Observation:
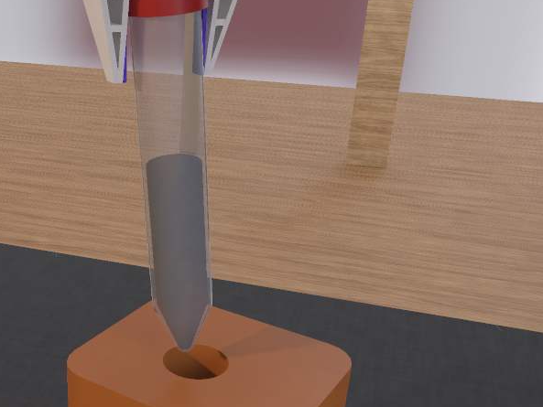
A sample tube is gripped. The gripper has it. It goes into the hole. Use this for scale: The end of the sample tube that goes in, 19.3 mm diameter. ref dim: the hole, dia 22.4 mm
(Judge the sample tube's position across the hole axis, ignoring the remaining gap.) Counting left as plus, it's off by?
3.7 mm
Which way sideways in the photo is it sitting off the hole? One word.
left
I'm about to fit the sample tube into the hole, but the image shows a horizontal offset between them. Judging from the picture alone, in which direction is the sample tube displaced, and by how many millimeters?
Left, 3.7 mm.
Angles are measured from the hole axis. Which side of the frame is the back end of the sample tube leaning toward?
Left
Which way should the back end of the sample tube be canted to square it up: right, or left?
It should be canted right.
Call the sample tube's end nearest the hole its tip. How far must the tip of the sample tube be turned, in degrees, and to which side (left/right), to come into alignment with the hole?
5 degrees, left
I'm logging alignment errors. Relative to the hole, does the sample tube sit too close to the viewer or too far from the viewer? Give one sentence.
It sits too close to the viewer.
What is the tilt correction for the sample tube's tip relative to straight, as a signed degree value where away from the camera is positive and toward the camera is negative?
-4°
